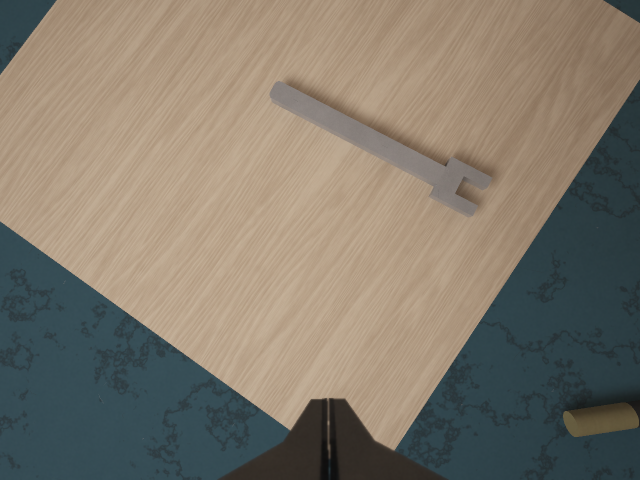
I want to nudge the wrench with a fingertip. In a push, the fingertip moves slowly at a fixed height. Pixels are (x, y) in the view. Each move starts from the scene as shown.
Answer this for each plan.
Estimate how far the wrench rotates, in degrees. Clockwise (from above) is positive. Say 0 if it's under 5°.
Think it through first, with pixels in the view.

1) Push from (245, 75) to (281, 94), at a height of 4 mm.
Center of mass: (385, 148)
The line of the push goes through the center of mass.
That leaves almost no lever to turn it.
Answer: 0

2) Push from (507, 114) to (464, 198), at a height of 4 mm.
Center of mass: (385, 148)
Looking along the push, its line passes 67 mm left of the center of mass.
Pushing on the left turns it clockwise.
Answer: 17
